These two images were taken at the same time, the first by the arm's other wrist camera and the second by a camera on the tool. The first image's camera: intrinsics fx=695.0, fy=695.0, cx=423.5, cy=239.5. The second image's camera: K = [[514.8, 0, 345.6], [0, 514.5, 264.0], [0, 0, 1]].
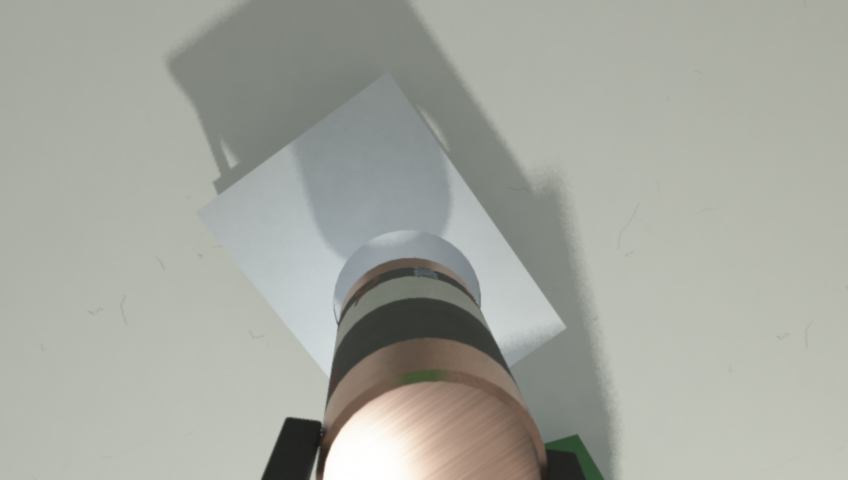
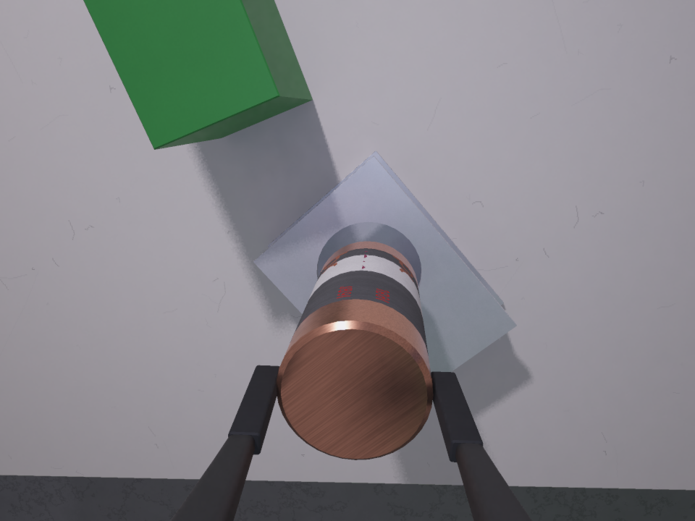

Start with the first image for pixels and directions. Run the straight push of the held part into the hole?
Yes. It's lined up and straight, so slide it straight in.
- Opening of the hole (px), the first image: [407, 302]
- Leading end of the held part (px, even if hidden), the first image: [409, 324]
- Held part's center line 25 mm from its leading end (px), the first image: [413, 349]
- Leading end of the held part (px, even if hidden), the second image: [367, 288]
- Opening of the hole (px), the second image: [368, 273]
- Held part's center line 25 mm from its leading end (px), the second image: [365, 305]
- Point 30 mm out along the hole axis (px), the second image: [366, 291]
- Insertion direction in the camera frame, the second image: [0.08, -0.29, 0.95]
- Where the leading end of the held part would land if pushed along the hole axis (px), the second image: [369, 273]
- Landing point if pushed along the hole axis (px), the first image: [406, 303]
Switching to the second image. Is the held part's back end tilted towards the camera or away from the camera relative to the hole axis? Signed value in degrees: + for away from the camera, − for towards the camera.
0
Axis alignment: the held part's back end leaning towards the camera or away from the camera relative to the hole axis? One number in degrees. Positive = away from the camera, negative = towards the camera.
0
